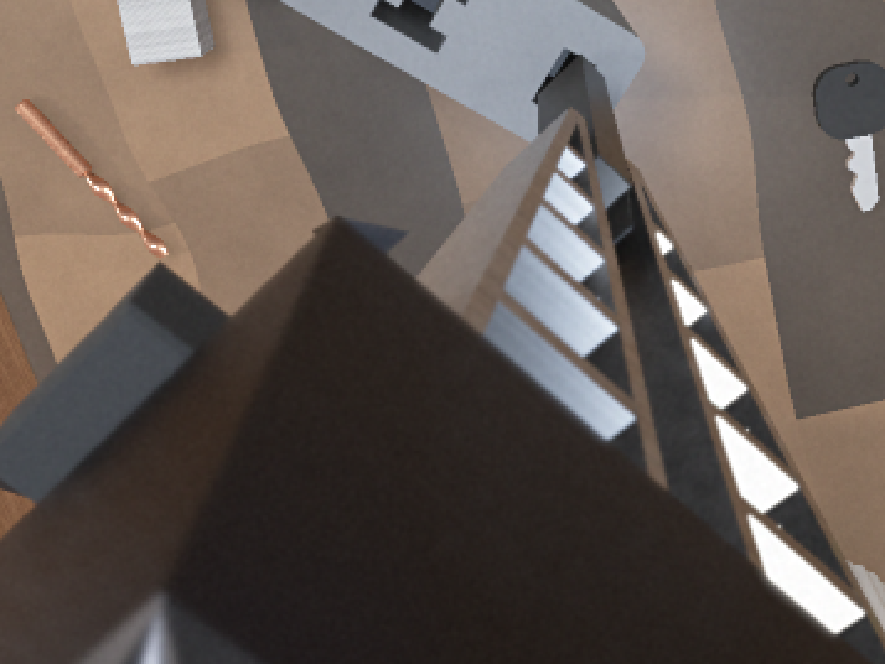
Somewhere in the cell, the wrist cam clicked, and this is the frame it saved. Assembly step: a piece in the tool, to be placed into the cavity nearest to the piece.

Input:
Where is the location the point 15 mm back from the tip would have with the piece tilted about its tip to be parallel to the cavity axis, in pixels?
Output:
x=575, y=101
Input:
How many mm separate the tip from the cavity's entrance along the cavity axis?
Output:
Unclear when looking along the axis: roughly 0 to 10 mm. A look from the side would help.
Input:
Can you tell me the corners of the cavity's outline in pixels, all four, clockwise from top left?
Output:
x=564, y=47, x=597, y=66, x=563, y=119, x=531, y=101
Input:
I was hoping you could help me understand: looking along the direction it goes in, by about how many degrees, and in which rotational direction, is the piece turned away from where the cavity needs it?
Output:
13° clockwise
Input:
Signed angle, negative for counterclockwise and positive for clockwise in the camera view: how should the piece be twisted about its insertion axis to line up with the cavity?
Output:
-13°
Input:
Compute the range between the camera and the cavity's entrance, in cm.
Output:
23.5 cm
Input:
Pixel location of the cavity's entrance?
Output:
x=564, y=83
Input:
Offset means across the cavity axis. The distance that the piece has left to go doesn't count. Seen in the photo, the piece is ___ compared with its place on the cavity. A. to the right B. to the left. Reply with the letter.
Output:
A
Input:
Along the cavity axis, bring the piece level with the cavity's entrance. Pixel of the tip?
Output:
x=570, y=82
